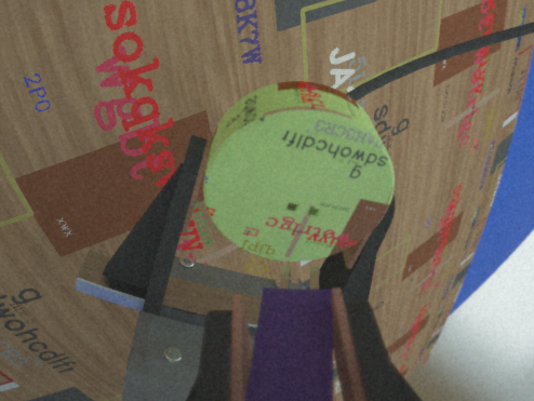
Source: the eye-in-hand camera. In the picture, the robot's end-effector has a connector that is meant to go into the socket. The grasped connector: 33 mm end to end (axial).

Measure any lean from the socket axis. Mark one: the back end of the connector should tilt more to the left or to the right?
right

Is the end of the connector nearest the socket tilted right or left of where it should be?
right

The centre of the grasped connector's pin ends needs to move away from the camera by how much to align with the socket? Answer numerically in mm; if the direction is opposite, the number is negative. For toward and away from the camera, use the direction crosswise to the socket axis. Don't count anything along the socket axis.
3.2

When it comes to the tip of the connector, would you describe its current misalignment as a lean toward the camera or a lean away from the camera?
Away

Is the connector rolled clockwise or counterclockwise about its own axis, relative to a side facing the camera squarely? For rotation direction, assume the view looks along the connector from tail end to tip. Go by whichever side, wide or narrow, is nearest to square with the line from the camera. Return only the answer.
Counterclockwise

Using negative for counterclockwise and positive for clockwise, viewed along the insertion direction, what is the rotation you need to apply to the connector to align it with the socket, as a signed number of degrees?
+22°

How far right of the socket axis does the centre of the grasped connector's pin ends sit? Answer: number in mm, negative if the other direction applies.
-2.0

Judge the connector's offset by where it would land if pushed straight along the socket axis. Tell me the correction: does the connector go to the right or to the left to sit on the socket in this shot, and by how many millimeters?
To the right, 2.0 millimeters

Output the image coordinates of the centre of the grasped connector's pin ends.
[300, 269]

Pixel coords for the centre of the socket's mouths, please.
[302, 210]

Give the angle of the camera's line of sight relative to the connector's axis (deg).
46 deg

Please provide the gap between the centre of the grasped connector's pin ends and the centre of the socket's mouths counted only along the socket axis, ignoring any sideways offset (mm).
20.8 mm

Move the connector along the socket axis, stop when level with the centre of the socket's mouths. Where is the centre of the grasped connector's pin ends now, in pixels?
[292, 200]

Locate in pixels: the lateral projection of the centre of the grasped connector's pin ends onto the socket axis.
[313, 278]
